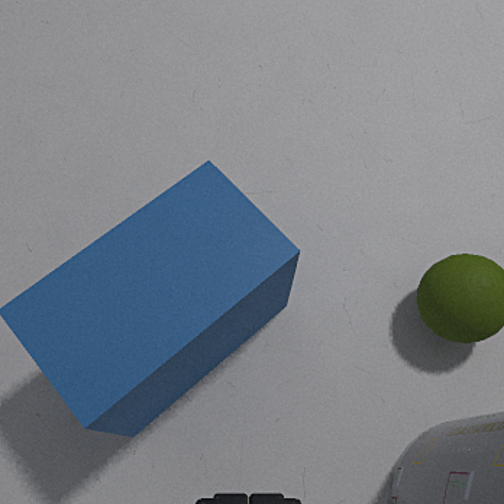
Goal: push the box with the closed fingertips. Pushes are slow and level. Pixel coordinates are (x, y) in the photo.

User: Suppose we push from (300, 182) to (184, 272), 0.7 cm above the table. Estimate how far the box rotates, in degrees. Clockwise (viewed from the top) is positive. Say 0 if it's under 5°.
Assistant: -12

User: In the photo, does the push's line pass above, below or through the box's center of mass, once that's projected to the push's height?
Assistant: Above it

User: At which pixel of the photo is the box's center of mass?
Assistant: (168, 307)

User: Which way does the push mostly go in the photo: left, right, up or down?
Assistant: left
